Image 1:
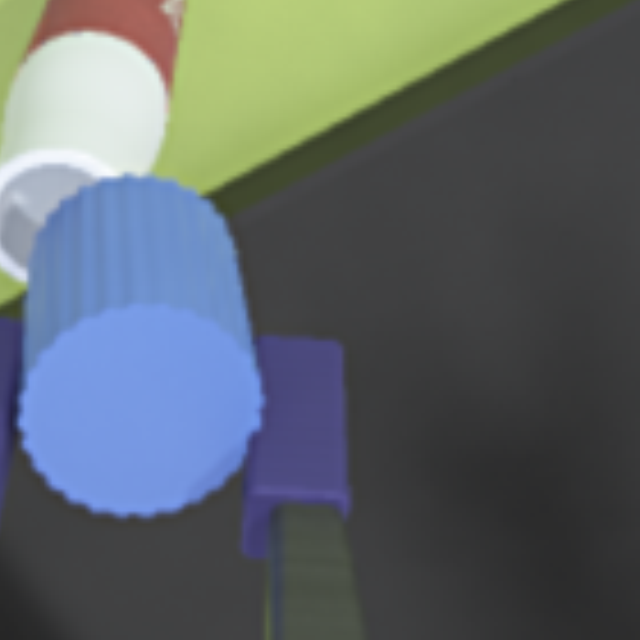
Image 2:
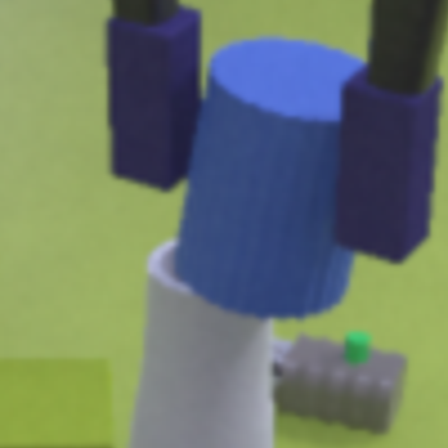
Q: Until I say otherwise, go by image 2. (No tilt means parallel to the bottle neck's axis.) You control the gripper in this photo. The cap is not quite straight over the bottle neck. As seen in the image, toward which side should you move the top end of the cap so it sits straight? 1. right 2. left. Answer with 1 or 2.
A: 2
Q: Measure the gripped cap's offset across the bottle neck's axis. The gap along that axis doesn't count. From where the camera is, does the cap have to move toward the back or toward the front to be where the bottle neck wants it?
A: back
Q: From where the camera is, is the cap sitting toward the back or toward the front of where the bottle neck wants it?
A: front
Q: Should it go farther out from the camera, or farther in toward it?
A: Farther out from the camera, 7.7 mm.
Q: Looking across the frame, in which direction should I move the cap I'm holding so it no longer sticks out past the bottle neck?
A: To the left.
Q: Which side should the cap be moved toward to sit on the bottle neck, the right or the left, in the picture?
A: left
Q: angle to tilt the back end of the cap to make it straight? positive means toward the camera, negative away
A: -3°
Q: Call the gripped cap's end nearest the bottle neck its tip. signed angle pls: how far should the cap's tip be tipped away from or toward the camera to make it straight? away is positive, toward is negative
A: -3°
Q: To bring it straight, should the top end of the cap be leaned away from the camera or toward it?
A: Lean it 3 degrees away from the camera.
